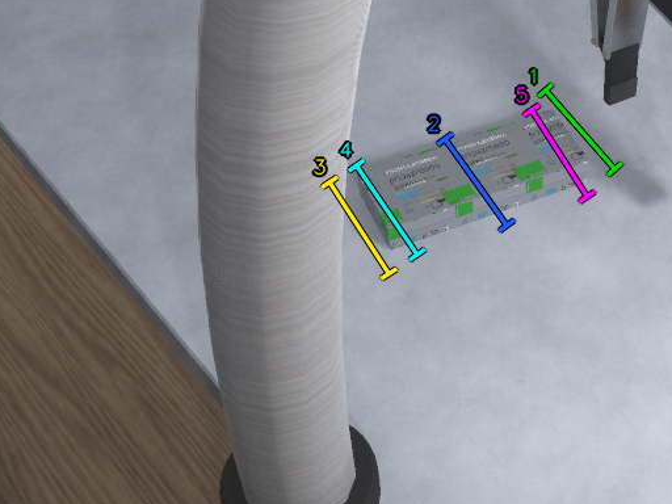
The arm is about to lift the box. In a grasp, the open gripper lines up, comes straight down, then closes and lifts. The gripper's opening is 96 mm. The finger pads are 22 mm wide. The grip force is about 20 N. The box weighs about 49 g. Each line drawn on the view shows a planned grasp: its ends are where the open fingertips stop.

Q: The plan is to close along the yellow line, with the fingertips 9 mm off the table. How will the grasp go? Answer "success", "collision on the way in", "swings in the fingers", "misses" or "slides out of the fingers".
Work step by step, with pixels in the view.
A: Open fingertips: (329, 182) and (388, 273)
Way in: clear.
Between the pads: nothing. They close 2 mm to the side of it.
Answer: misses
